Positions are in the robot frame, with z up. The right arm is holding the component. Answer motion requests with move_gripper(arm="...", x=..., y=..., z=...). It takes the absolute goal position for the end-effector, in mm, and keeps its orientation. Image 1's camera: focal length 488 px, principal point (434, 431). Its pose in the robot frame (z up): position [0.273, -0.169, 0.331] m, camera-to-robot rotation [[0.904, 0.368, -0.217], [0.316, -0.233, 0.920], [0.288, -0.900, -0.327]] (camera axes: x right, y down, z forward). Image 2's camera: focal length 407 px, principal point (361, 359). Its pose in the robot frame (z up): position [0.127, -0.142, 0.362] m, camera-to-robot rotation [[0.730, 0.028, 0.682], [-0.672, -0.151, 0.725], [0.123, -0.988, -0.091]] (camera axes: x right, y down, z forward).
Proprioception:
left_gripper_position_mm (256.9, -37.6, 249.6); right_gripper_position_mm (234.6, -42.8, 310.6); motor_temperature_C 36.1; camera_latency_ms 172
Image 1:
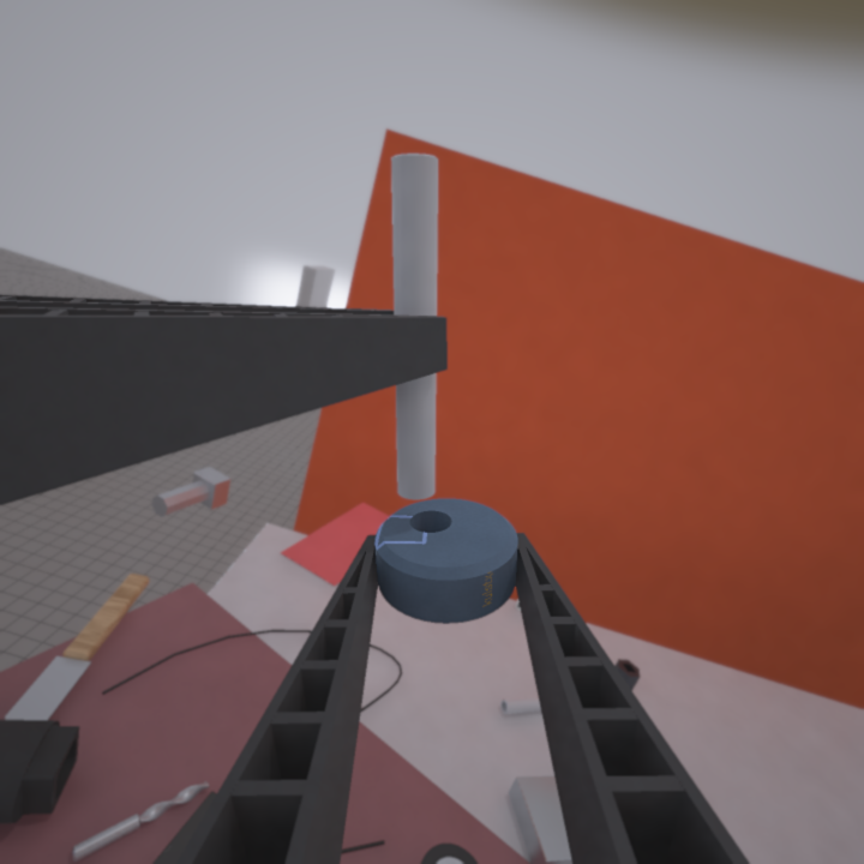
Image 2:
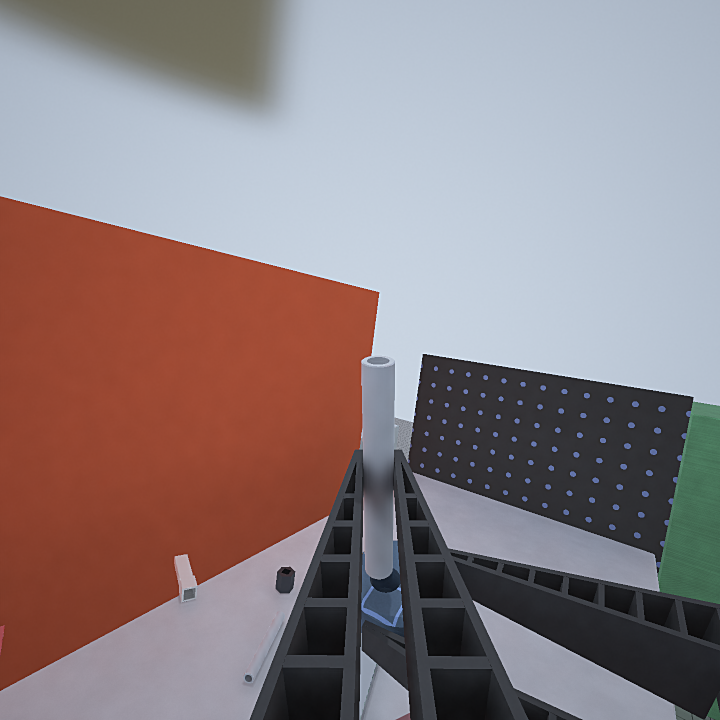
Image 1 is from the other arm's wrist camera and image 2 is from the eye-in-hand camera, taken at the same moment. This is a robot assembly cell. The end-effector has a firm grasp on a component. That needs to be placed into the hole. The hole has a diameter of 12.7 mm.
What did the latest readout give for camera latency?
172 ms
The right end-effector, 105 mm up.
move_gripper(arm="right", x=234.6, y=-42.8, z=415.6)
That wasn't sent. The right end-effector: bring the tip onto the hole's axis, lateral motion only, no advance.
move_gripper(arm="right", x=238.6, y=-42.4, z=311.8)
